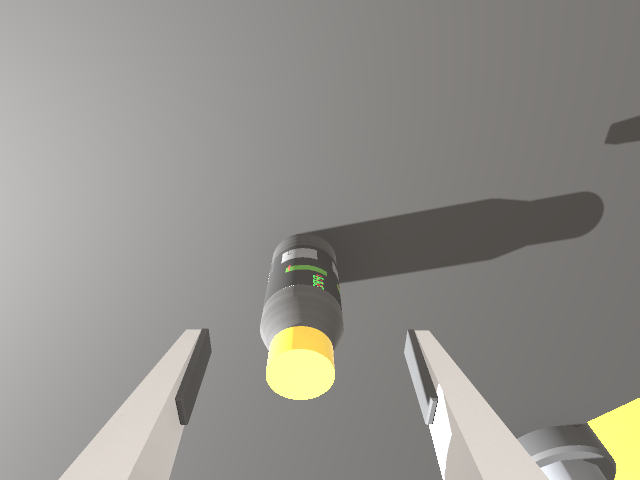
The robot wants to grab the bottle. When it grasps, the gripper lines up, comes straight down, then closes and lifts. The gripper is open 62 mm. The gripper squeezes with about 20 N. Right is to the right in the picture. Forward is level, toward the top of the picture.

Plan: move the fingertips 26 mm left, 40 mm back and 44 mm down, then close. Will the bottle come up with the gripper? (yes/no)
no
